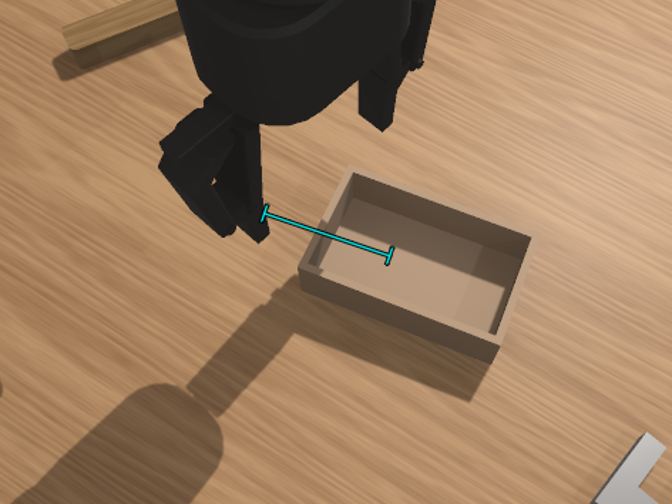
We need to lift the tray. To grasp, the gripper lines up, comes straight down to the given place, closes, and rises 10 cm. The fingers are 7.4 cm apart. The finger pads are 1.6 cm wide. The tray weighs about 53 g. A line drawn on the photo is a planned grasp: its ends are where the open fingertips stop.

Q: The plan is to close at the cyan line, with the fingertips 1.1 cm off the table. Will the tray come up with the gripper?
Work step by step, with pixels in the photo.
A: Open fingertips: (264, 213) and (389, 255)
Way in: clear.
The fingers overlap it by 1.9 cm from their tips.
Width at the pads: 0.4 cm
Once gripped, the pads press on it head-on.
Weight: about 53 g
Center of mass: (418, 266), 5.3 cm horizontally from the middle of where it's gripped
The pads can hold that.
Answer: Yes.
